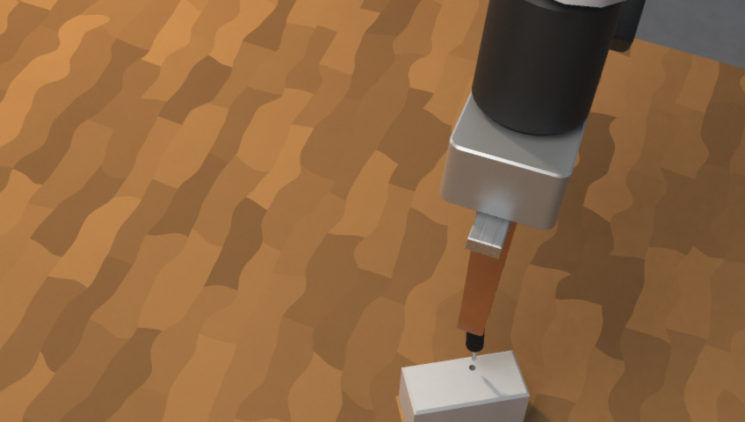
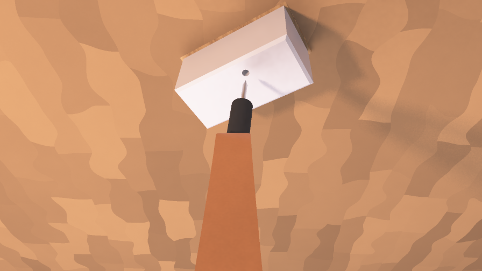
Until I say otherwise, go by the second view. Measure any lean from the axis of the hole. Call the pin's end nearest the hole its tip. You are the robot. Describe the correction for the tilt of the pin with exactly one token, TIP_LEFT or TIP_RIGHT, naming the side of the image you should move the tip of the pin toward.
TIP_LEFT
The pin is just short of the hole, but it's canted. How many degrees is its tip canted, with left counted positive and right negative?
-3.1°
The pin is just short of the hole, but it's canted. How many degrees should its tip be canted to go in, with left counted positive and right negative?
+3.1°
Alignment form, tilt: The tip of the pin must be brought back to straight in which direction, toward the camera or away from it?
The tip must be brought back 5.8° away from the camera.
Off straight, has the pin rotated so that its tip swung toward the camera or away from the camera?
Toward the camera
